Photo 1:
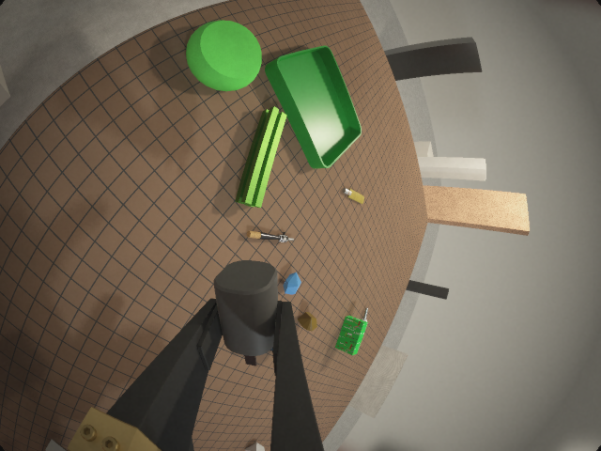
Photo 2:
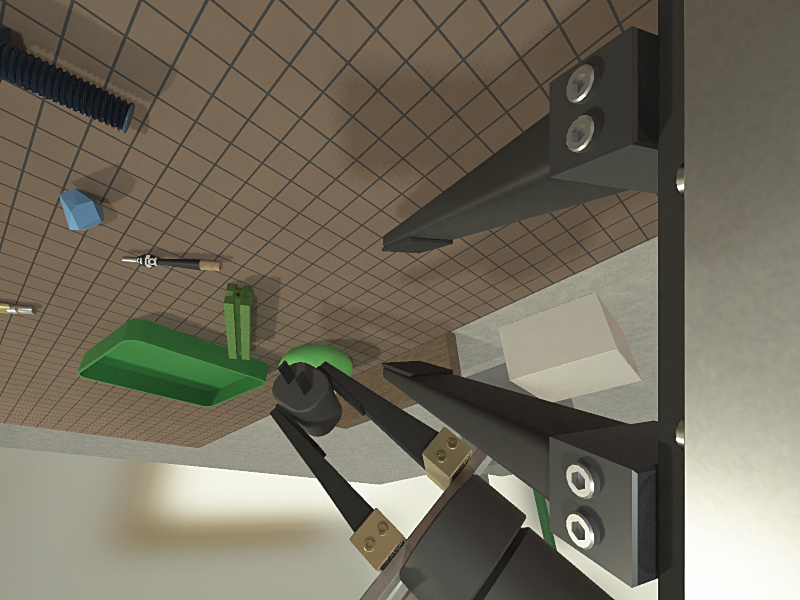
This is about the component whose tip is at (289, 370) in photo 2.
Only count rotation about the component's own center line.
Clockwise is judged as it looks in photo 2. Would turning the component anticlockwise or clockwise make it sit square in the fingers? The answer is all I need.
Clockwise
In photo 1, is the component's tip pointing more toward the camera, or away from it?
Away
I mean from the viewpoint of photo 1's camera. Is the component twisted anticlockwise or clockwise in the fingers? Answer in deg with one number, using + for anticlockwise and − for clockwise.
-9.5
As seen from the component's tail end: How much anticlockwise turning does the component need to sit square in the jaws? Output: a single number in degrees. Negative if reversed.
+9.5
